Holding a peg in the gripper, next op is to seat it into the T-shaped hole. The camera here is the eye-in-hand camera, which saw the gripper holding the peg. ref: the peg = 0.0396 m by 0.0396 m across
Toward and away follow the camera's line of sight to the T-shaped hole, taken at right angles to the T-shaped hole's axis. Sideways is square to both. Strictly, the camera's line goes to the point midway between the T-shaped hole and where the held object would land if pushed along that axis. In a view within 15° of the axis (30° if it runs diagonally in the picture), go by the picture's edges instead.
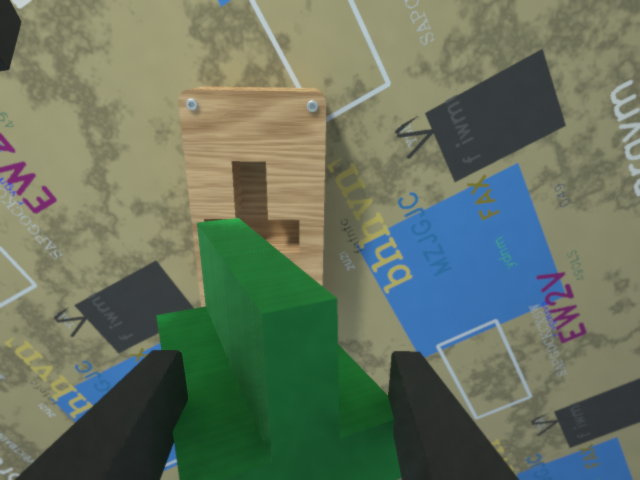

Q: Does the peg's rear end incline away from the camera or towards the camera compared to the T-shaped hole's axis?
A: Towards
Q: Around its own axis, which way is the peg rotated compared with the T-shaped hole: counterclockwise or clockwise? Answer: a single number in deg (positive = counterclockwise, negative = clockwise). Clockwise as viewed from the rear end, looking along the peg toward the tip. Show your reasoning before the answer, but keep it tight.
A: Across its tip, its midline runs from (153, 296) to (285, 273)
Matched to the T-shaped hole, that would run from (153, 295) to (285, 274)
So it's rolled about 1° counterclockwise
Answer: 1
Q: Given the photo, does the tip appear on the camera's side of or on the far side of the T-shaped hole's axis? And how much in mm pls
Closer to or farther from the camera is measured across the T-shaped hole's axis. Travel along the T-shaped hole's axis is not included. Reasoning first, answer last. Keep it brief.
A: Tip at (223, 284), T-shaped hole at (251, 209)
Gap along the axis ≈ 62.2 mm
Pushed straight in, it lands at (251, 214)
Its miss has a component of 5.3 px away from the camera
Scale that way ≈ 2.13 px/mm
Offset = 5.3 / 2.13 = 2.5 mm
Answer: Far side, 2.5 mm
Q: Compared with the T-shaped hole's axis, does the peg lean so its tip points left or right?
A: Left
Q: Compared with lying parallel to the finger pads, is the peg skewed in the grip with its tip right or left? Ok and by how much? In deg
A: Left, 24 degrees
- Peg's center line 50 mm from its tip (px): (275, 368)
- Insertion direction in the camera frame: [-0.02, -0.39, 0.92]
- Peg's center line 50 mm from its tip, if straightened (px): (172, 412)
